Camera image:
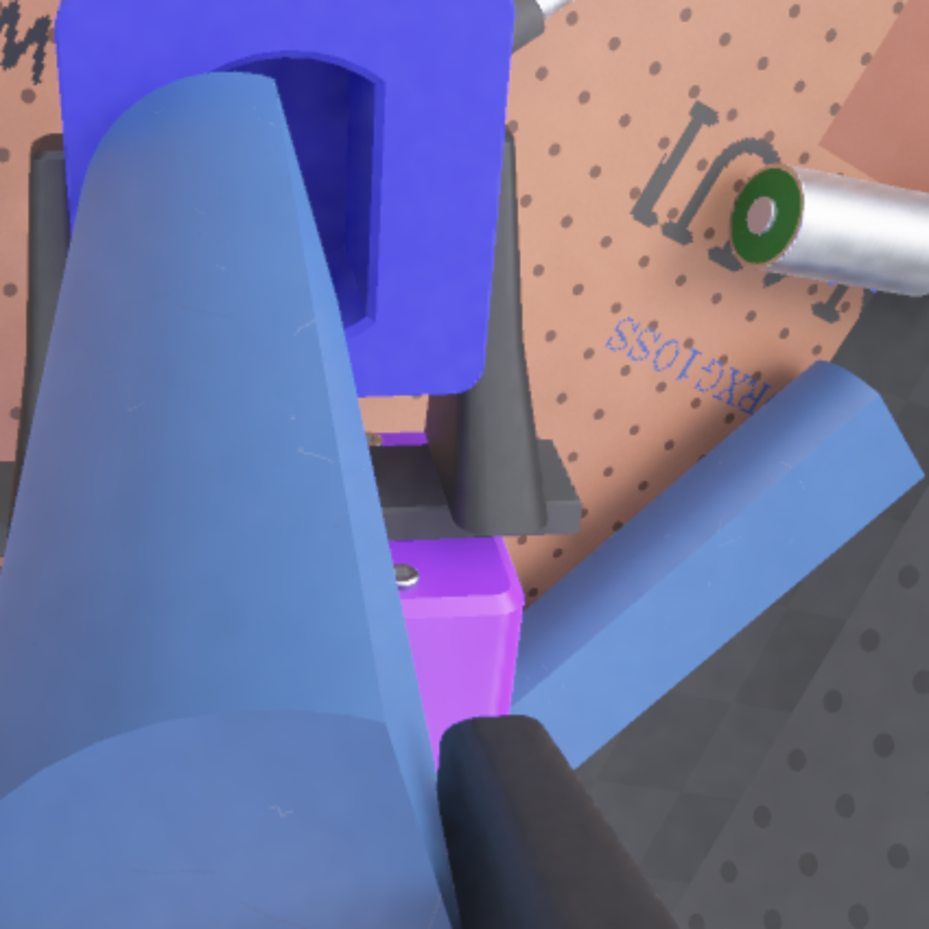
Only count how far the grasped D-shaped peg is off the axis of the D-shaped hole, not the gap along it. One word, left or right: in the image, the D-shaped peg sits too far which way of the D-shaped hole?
left
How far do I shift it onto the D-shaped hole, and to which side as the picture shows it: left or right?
6.8 mm to the right
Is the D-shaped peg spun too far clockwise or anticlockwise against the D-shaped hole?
anticlockwise
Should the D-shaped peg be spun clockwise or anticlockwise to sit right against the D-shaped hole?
clockwise
